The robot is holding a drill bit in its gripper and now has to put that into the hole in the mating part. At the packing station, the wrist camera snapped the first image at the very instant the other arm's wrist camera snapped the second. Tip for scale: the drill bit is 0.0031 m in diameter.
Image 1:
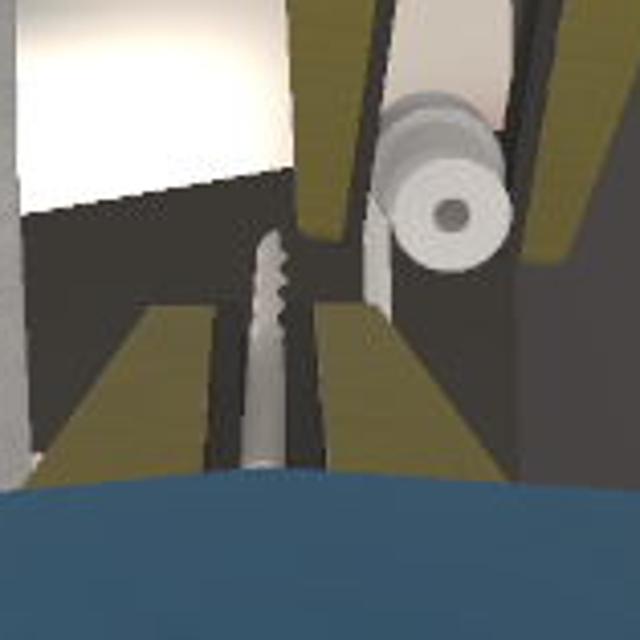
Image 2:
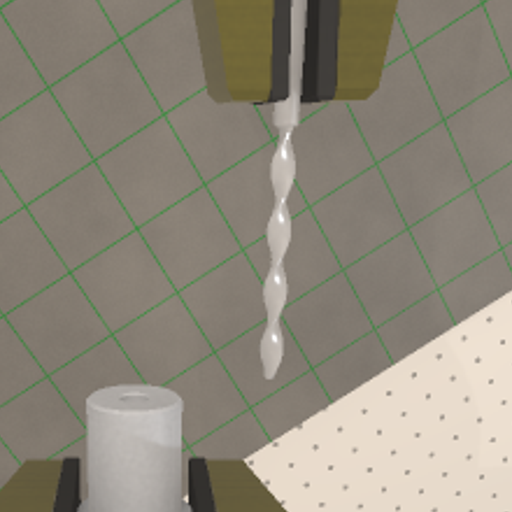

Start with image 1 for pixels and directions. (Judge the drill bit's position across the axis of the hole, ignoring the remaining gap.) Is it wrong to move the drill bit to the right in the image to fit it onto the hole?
No

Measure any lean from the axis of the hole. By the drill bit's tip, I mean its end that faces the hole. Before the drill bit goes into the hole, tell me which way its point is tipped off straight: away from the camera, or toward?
Away

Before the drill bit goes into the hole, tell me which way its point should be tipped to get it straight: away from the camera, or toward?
Toward
